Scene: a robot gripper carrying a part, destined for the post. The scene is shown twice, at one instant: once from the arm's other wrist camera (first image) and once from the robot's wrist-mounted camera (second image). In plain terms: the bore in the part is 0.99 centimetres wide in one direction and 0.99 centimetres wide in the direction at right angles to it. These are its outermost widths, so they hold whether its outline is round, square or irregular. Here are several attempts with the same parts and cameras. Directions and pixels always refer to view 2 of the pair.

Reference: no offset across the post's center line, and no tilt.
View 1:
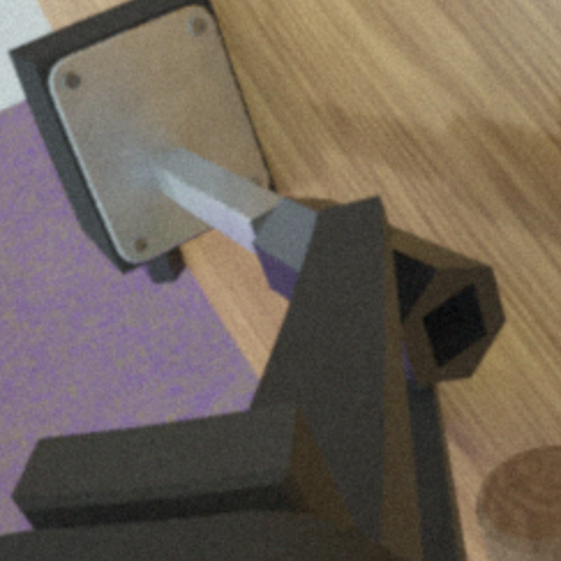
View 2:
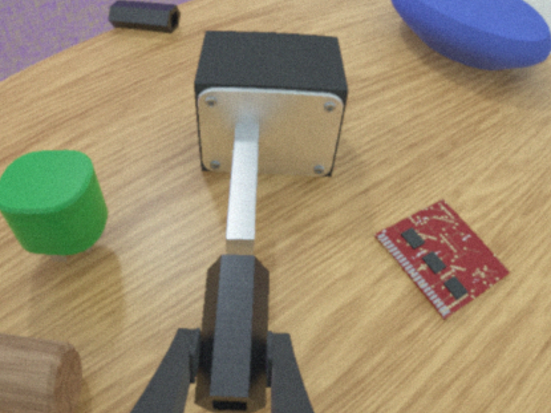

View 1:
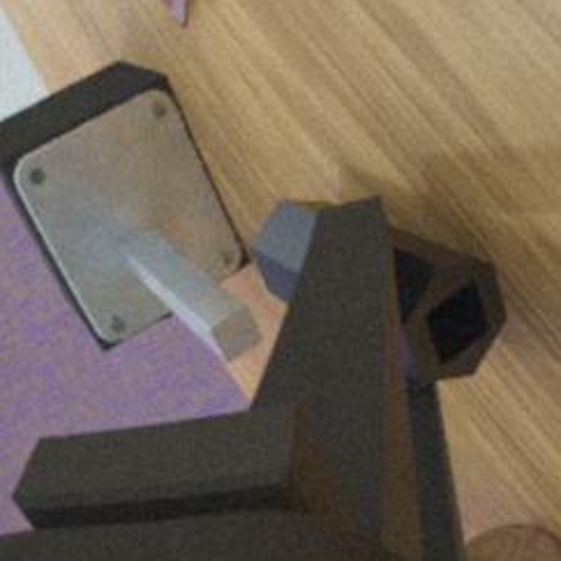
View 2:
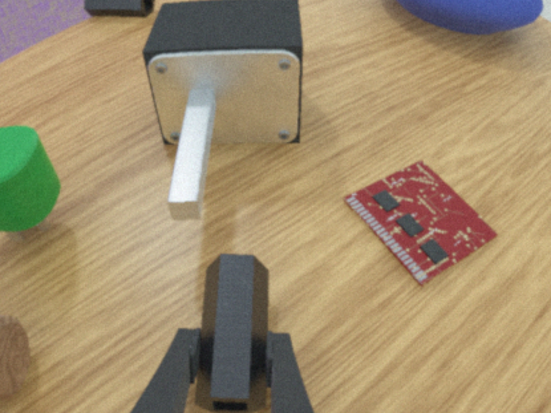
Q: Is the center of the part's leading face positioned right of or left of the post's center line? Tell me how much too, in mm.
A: 19.0 mm right

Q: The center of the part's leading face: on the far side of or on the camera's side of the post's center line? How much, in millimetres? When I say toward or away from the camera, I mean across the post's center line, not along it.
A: 12.4 mm to the far side

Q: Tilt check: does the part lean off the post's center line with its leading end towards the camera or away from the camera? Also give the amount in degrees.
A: 1° towards
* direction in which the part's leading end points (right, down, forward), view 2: [0.05, -0.89, 0.46]

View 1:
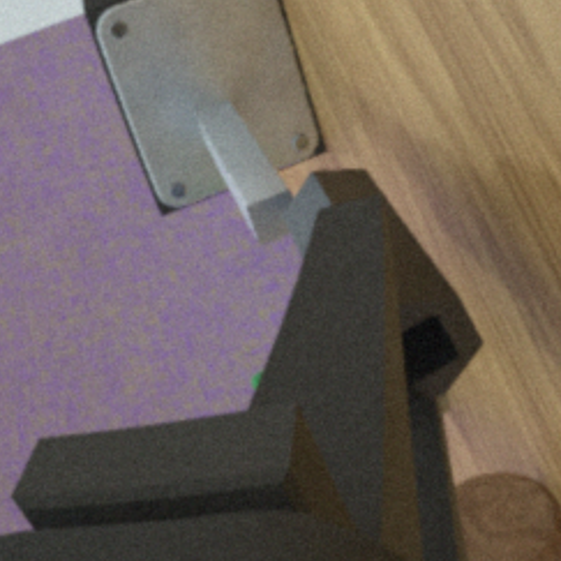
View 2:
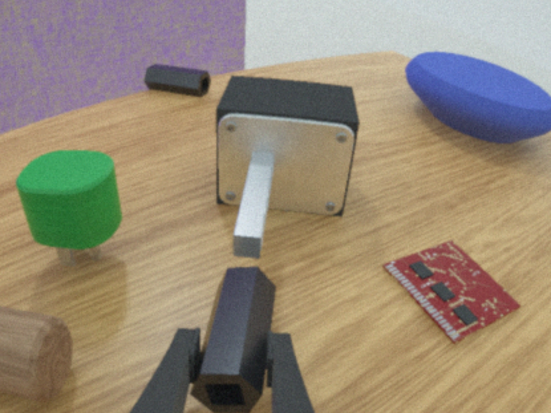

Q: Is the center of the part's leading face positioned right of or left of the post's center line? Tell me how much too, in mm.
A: 2.4 mm right

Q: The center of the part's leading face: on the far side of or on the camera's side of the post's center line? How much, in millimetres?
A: 10.0 mm to the far side

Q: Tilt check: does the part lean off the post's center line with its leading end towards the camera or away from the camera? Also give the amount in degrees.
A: 4° away
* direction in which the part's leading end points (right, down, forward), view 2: [0.14, -0.67, 0.73]

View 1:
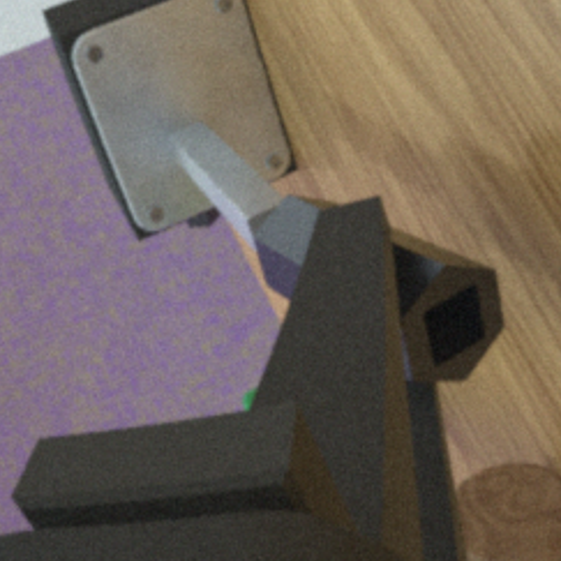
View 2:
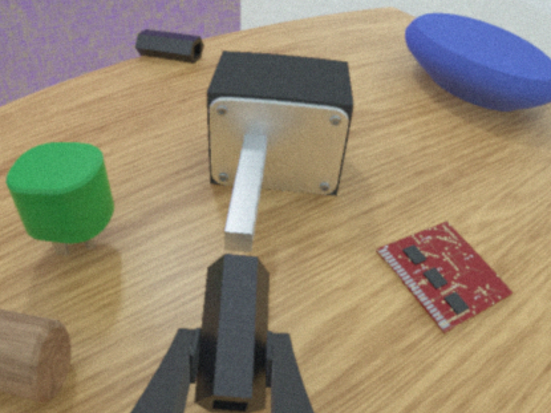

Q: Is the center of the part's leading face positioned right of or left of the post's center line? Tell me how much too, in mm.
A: 1.7 mm right

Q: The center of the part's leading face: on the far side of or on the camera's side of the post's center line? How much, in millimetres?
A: 0.9 mm to the far side

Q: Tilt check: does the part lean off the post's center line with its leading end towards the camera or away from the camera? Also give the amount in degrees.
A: 7° towards
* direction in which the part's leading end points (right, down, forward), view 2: [0.05, -0.88, 0.48]

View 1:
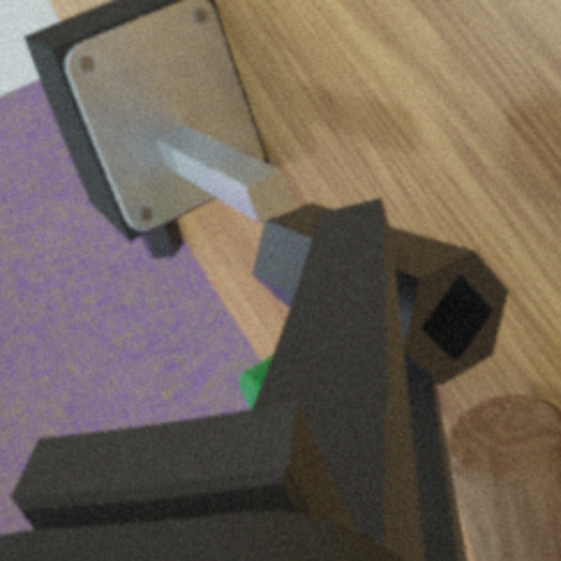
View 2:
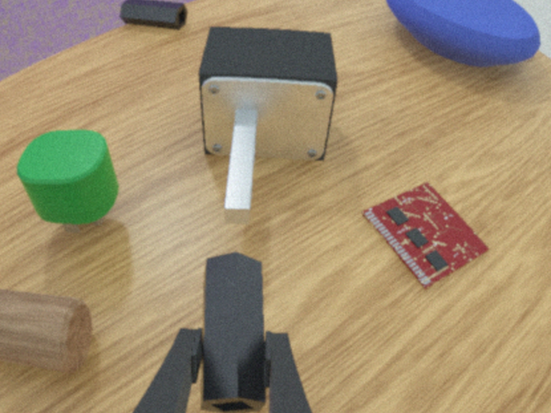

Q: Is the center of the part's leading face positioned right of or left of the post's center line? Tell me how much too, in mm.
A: 0.1 mm right

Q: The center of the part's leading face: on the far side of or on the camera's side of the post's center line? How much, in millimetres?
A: 9.8 mm to the camera's side

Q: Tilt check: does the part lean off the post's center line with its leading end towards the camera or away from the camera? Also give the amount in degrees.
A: 2° towards
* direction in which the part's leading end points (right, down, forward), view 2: [-0.01, -0.89, 0.45]

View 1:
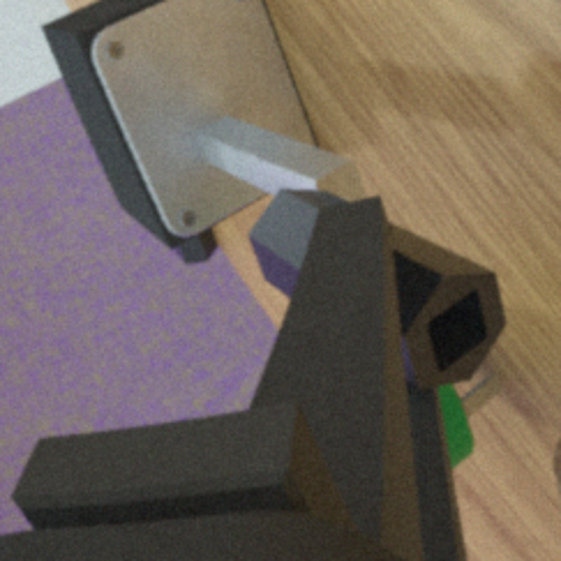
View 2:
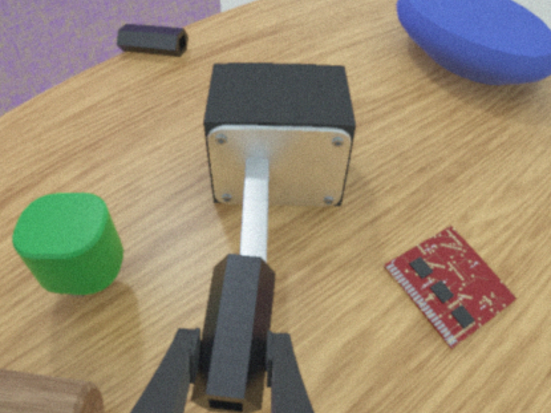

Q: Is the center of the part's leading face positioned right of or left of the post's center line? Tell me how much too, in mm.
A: 2.8 mm left

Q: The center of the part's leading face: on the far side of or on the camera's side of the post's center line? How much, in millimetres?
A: 12.4 mm to the camera's side

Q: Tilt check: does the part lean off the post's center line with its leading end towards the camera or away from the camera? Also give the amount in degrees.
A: 1° towards
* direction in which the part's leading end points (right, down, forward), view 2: [0.12, -0.88, 0.47]
